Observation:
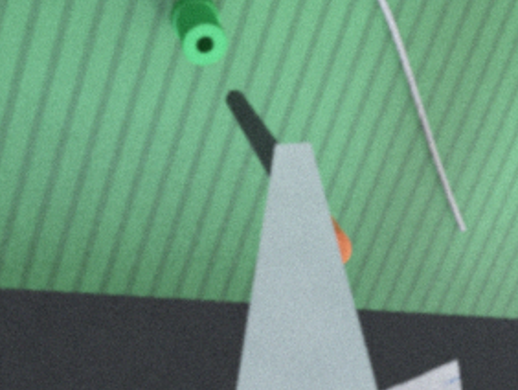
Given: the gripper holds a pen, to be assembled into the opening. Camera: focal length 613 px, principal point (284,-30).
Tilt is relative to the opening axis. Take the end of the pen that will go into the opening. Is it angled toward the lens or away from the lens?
Away from the lens
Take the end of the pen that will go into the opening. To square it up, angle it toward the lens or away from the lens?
Toward the lens
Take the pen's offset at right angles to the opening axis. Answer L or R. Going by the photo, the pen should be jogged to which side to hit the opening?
L
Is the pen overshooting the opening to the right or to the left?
right
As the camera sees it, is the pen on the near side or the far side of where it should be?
the far side
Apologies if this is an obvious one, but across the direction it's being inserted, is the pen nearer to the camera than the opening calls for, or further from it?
further
